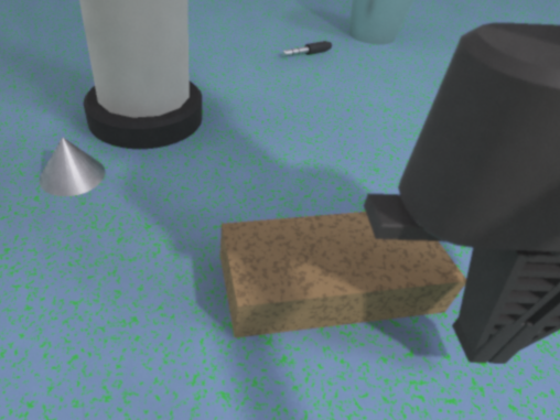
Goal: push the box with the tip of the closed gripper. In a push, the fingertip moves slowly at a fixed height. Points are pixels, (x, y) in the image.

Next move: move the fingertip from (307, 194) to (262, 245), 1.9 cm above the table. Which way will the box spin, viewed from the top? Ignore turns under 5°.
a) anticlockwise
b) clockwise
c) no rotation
a
